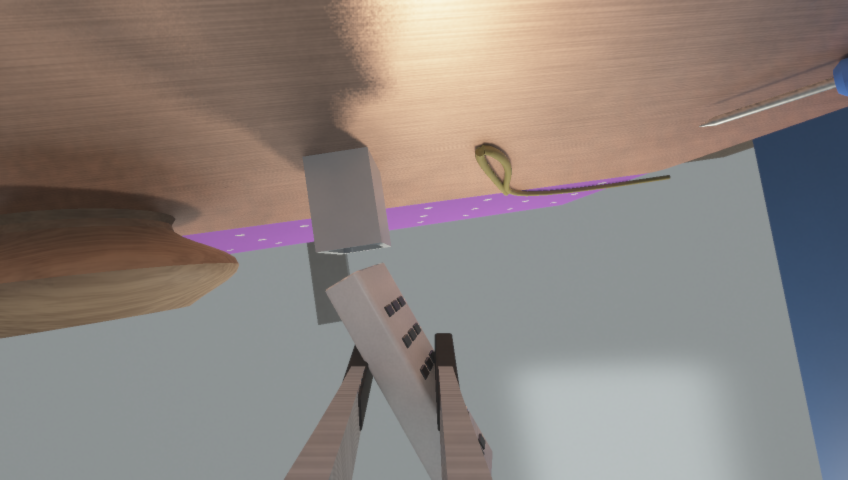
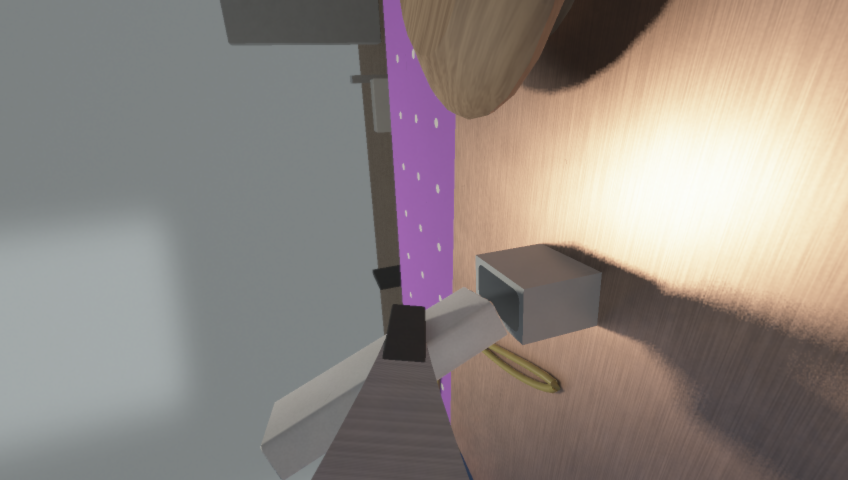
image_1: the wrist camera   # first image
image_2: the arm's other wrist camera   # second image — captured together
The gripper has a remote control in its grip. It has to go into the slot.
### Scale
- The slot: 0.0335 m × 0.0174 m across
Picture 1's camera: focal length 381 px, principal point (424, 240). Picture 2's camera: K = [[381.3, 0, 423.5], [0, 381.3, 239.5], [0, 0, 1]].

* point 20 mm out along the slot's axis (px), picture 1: (365, 299)
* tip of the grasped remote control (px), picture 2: (484, 308)
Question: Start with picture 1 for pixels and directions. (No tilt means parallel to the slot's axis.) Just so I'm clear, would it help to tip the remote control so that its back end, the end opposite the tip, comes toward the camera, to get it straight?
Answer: No
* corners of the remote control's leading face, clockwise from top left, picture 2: (464, 286), (492, 302), (508, 334), (478, 312)
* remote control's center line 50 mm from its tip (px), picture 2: (368, 381)
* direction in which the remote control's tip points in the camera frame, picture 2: [0.85, -0.49, 0.16]
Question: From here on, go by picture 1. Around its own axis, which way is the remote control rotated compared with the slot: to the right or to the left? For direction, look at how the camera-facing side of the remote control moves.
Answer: left
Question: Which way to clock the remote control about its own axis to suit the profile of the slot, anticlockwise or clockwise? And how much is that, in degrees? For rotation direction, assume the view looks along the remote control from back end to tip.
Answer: clockwise, 14 deg
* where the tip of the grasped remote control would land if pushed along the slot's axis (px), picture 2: (507, 303)
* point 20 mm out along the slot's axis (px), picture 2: (451, 305)
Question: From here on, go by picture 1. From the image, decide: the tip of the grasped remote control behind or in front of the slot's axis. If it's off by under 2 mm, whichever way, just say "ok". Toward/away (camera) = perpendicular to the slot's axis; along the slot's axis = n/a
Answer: in front
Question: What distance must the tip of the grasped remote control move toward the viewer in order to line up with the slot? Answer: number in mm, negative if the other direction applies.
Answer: -8.1
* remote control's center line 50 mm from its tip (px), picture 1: (424, 394)
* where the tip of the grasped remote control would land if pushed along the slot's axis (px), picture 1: (352, 248)
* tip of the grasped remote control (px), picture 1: (356, 274)
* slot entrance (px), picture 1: (358, 249)
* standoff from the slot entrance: 9.8 mm
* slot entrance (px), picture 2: (496, 296)
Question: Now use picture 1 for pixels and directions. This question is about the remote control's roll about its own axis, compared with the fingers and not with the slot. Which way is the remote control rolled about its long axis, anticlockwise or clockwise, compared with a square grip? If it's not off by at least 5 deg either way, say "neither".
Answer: anticlockwise
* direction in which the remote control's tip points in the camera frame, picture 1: [-0.51, -0.86, 0.06]
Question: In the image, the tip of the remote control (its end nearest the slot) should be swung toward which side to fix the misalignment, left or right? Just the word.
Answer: right
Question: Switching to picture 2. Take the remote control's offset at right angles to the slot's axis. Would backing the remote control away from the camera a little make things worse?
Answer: No
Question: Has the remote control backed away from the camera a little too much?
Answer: No
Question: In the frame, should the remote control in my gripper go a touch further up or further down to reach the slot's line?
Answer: up
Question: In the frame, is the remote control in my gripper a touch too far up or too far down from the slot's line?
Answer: down
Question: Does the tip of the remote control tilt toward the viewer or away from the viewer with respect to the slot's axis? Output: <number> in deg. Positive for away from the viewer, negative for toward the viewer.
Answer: -10
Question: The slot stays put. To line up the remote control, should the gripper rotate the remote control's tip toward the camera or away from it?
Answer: Rotate the tip 10° away from the camera.
